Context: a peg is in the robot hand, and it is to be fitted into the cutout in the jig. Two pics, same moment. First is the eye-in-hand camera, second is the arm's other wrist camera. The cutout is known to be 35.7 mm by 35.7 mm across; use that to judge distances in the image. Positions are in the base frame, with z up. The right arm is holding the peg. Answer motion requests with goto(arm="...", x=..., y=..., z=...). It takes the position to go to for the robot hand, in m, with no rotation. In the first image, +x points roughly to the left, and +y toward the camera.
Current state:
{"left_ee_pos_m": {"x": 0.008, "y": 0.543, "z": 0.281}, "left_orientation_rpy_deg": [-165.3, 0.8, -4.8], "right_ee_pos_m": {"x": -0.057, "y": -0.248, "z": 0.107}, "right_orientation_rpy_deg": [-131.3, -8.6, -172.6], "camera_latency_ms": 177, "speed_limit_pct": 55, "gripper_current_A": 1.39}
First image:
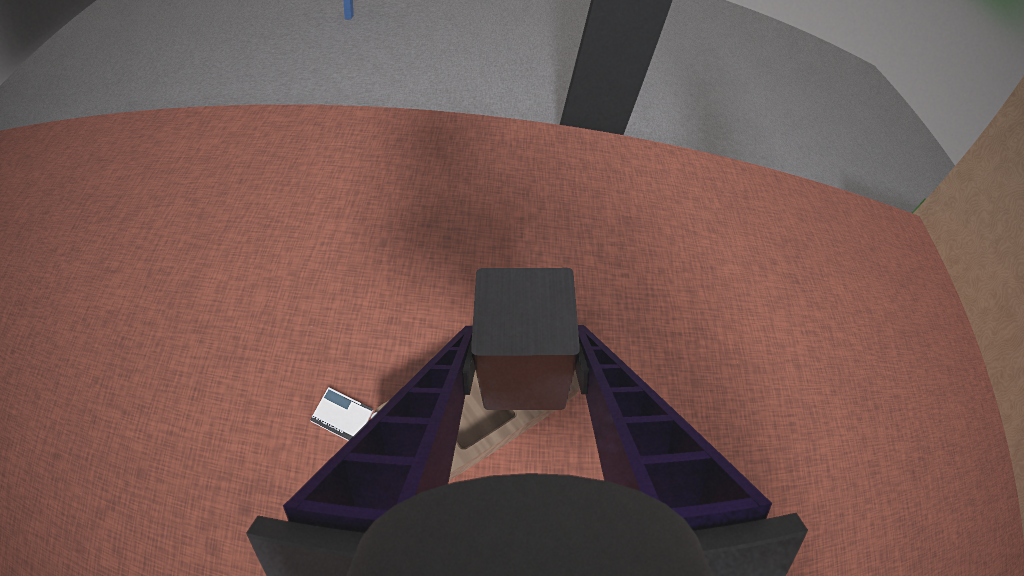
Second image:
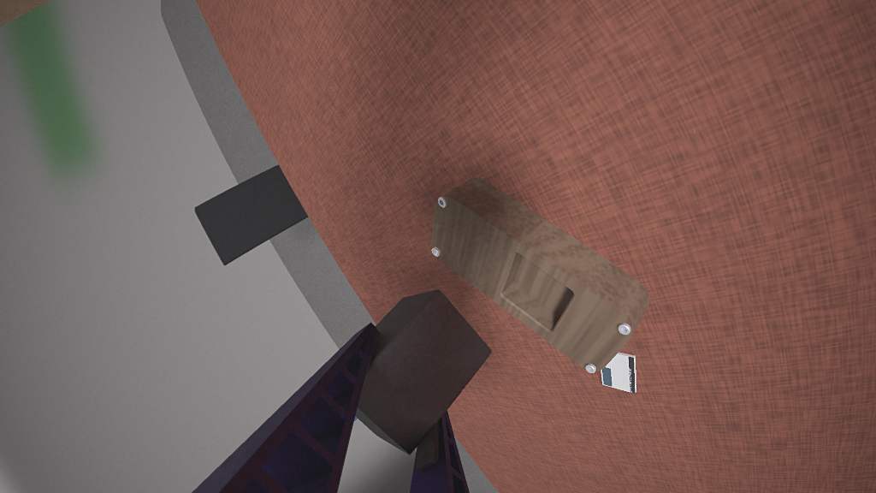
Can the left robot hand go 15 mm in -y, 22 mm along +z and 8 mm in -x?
goto(arm="left", x=0.000, y=0.528, z=0.303)
